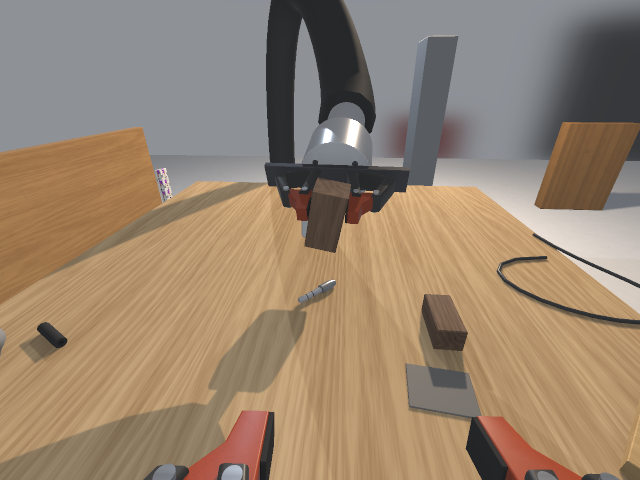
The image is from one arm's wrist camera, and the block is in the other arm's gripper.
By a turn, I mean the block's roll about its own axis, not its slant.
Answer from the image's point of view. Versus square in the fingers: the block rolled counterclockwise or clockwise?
clockwise

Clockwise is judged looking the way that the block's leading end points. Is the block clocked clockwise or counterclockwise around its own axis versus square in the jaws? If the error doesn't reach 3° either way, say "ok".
counterclockwise

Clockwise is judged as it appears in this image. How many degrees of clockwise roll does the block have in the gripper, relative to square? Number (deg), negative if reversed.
11
